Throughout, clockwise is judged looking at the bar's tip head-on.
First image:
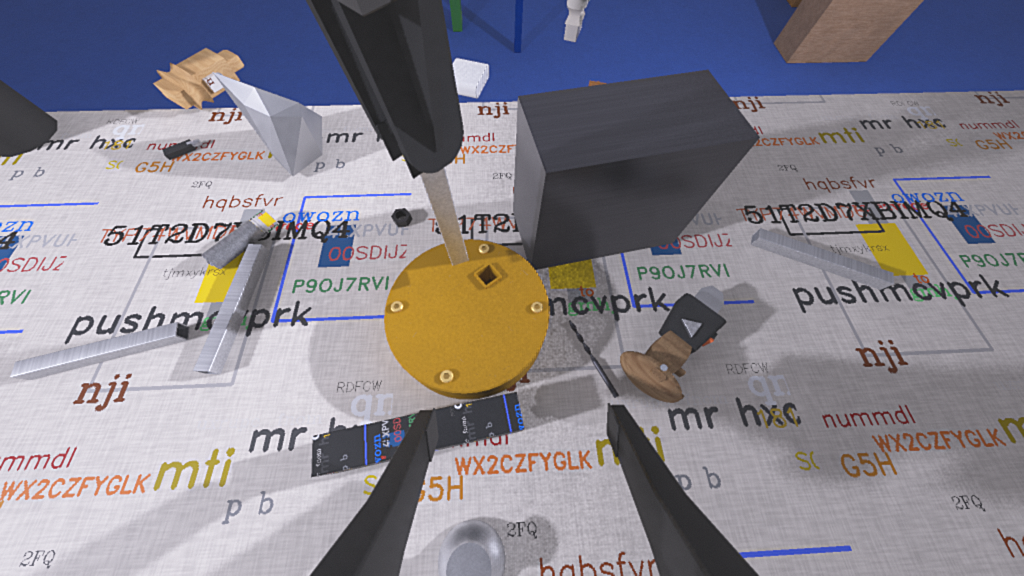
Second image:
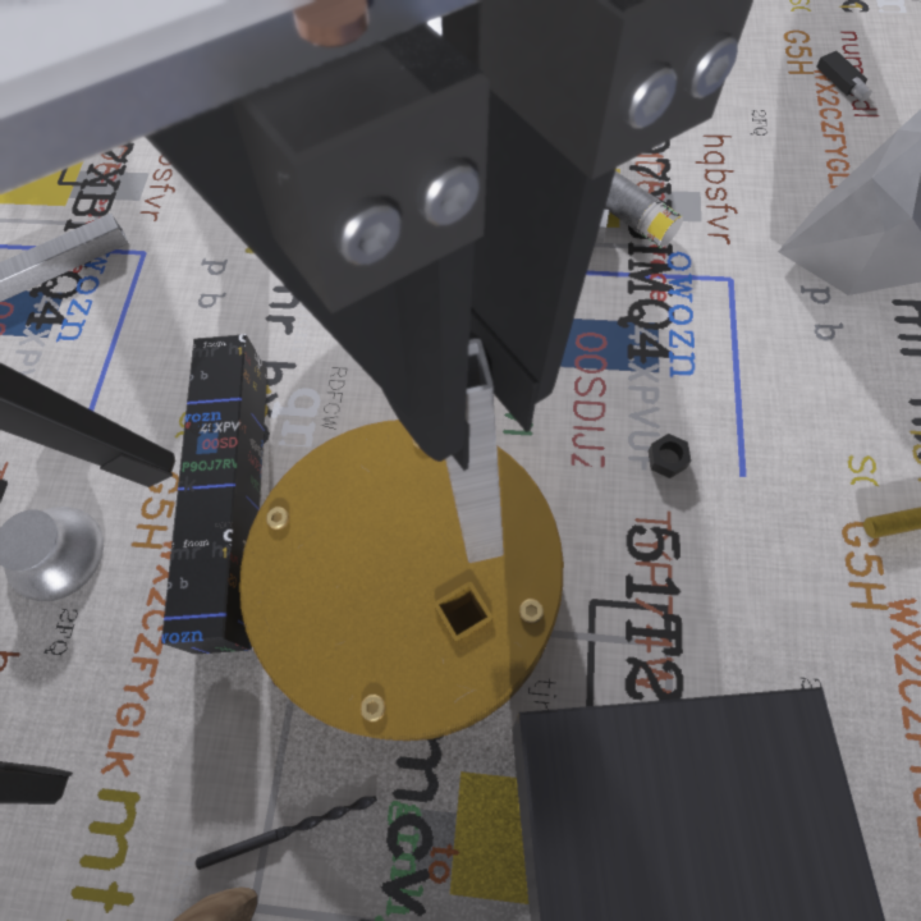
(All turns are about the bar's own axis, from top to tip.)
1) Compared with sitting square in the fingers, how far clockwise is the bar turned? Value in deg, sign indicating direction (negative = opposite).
-23
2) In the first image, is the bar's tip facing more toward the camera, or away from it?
Away
